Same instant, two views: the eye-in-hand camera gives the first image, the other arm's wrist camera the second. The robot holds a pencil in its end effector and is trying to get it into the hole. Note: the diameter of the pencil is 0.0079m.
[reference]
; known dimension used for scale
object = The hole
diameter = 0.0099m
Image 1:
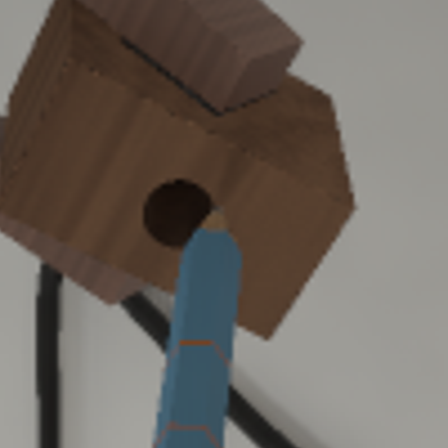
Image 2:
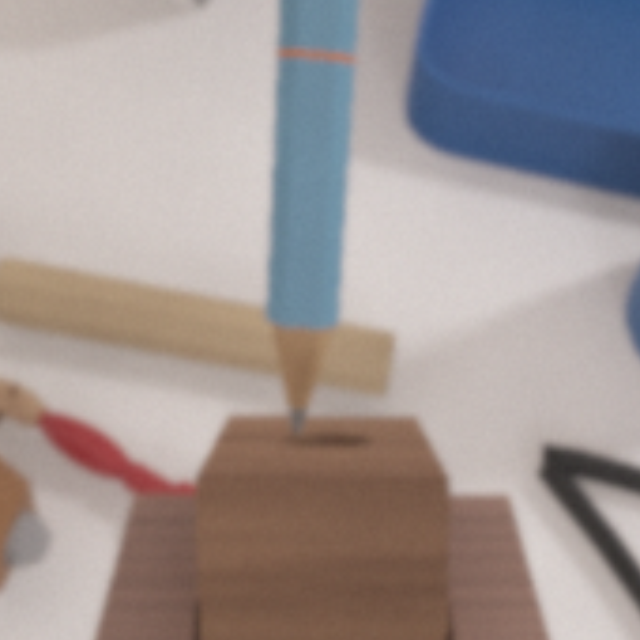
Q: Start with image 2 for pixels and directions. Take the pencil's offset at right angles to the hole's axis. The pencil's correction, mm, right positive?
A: 3.3 mm
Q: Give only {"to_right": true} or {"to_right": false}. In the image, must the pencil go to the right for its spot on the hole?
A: {"to_right": true}
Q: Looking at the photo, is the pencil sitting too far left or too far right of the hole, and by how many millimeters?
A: Too far left, 3.3 mm
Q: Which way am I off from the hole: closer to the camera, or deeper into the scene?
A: Deeper into the scene.
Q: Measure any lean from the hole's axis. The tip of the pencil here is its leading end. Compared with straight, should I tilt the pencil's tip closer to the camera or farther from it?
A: Closer to the camera.
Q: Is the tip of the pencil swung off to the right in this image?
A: No.
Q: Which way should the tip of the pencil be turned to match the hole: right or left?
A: Right
